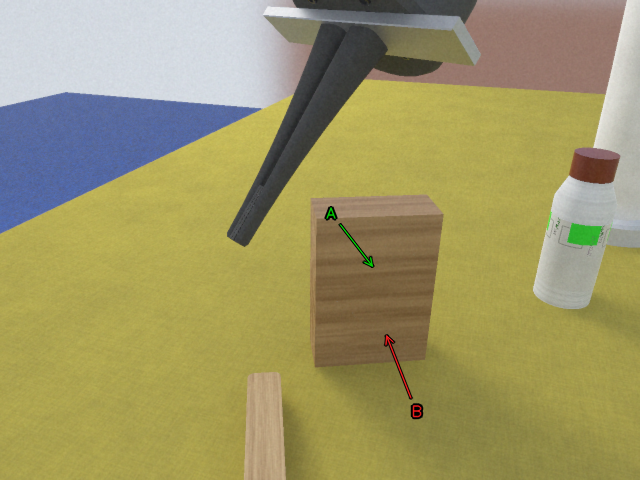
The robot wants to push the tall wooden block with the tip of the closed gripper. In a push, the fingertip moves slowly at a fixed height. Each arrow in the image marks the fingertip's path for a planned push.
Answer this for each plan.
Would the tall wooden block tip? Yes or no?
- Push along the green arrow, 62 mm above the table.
Yes
